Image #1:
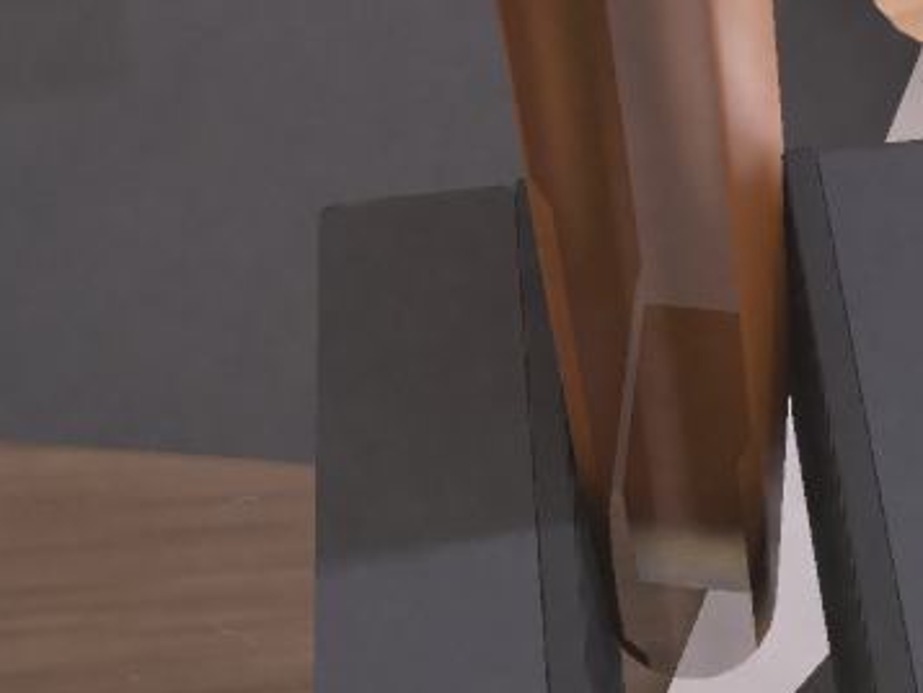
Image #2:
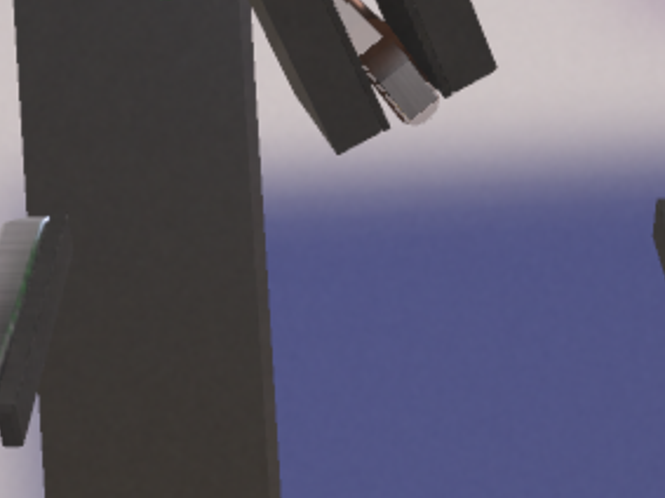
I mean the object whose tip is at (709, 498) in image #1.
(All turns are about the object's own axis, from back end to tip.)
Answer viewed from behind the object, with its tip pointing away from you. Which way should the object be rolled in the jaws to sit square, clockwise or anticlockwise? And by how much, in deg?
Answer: 12° anticlockwise
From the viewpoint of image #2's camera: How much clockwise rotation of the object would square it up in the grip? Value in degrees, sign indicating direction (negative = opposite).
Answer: 12
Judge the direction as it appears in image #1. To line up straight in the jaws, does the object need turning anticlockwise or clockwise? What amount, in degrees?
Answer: 12° anticlockwise
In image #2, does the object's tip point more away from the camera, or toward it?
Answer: Toward
